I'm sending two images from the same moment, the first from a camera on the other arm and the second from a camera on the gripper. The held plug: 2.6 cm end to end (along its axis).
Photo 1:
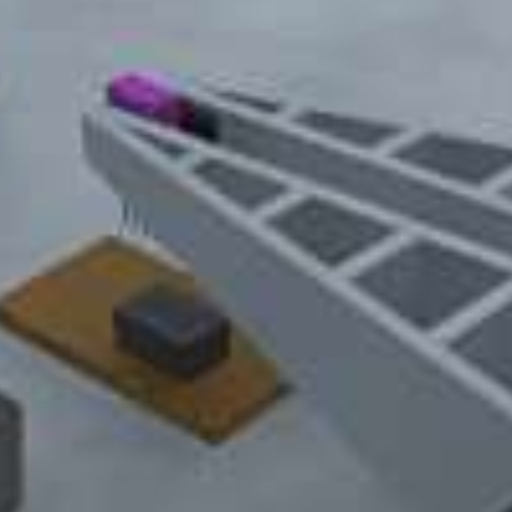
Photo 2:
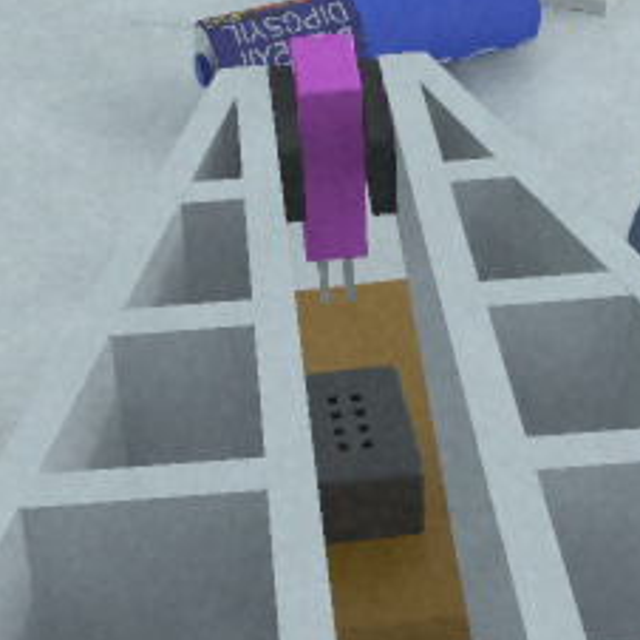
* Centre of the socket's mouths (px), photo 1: [171, 311]
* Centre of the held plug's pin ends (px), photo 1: [146, 228]
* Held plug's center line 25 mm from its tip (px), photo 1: [142, 92]
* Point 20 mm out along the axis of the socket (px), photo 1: [170, 212]
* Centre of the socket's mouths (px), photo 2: [349, 421]
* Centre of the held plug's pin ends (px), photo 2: [335, 278]
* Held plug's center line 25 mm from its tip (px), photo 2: [324, 66]
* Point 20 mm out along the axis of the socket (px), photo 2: [342, 266]
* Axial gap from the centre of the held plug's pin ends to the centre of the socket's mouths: 14.5 mm
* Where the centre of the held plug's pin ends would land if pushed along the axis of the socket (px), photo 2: [340, 388]
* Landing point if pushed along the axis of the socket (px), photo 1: [148, 299]
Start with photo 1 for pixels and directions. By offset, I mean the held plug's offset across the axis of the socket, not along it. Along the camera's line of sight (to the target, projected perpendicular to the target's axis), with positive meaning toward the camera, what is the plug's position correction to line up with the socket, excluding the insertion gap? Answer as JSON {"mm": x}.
{"mm": 3.6}
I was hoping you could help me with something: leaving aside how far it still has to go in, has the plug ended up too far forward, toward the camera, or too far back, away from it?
back
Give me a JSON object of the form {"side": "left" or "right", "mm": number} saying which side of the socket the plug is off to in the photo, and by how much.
{"side": "left", "mm": 4.2}
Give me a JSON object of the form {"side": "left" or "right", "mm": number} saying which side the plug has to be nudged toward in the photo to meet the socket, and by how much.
{"side": "right", "mm": 4.2}
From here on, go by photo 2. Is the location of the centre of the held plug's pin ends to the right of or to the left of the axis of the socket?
Left
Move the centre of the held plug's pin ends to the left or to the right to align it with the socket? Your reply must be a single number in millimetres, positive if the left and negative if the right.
-0.8
